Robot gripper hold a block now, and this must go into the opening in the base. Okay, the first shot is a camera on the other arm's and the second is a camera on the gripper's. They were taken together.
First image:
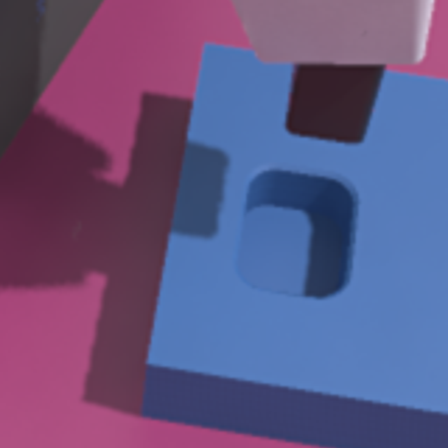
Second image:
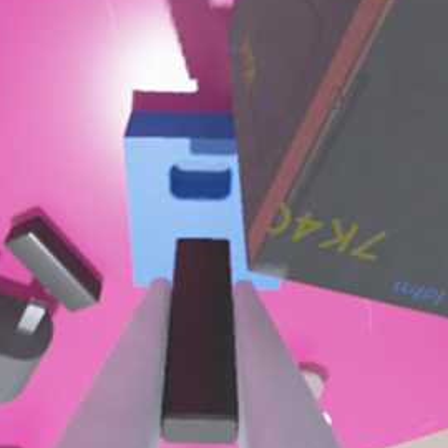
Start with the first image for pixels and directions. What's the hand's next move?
It's lined up and straight, so slide it straight in.
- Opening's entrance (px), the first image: (296, 229)
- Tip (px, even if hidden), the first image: (329, 94)
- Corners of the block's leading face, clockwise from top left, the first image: (300, 46), (368, 57), (358, 144), (288, 133)
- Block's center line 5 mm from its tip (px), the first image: (335, 67)
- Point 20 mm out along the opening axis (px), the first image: (319, 140)
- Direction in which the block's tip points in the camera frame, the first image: [-0.03, 0.49, 0.87]
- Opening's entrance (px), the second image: (200, 182)
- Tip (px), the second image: (202, 248)
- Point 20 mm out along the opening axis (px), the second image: (199, 228)
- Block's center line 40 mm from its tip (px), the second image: (199, 410)
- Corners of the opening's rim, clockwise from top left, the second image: (169, 163), (232, 164), (230, 200), (170, 199)
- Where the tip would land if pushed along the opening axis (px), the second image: (204, 181)
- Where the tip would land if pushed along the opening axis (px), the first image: (296, 222)
